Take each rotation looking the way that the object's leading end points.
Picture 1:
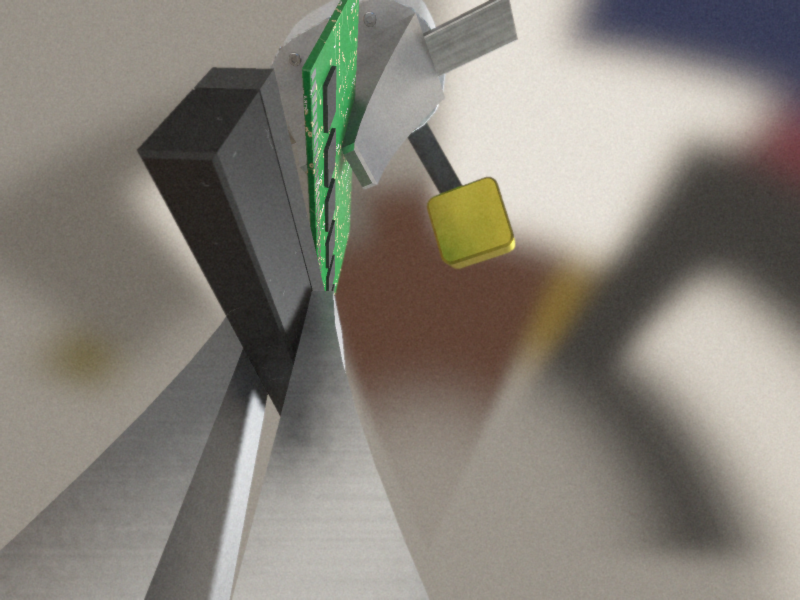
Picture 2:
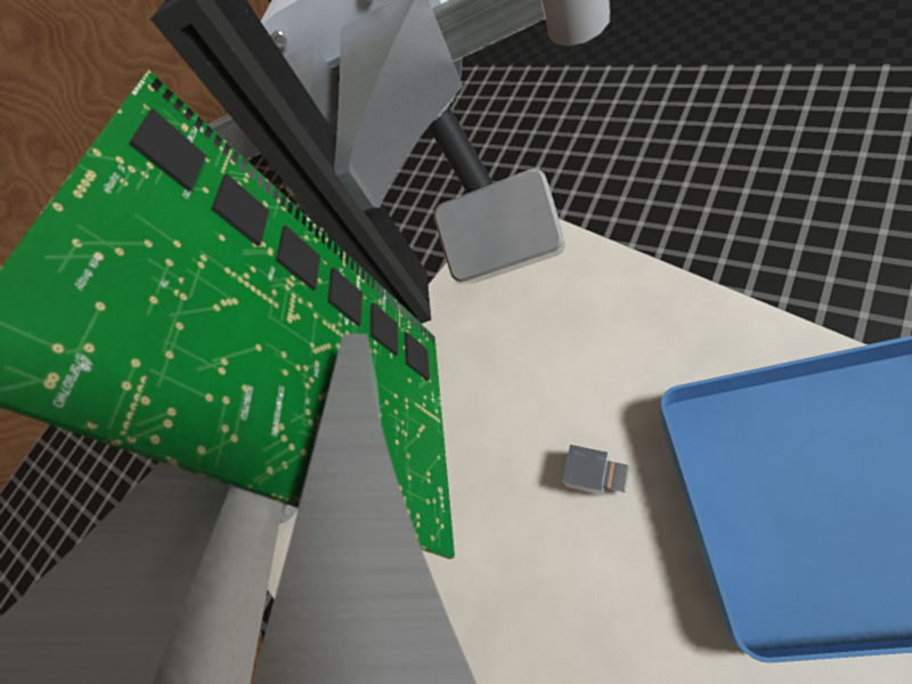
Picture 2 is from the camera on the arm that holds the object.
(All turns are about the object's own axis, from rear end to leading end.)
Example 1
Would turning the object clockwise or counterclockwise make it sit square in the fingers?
clockwise
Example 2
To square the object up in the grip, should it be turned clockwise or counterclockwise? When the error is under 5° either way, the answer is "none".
clockwise
